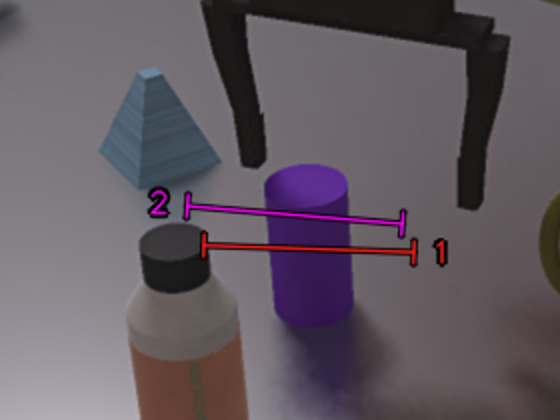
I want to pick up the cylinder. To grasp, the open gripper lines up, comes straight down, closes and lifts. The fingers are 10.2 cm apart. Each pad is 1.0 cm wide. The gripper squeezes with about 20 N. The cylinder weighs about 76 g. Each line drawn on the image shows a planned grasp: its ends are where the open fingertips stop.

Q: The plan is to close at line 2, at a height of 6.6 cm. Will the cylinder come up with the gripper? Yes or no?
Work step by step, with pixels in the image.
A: Open fingertips: (187, 206) and (402, 223)
Way in: clear.
The fingers overlap it by 0.3 cm from their tips.
They meet a corner or a slope.
That's too steep for friction to hold.
Answer: No
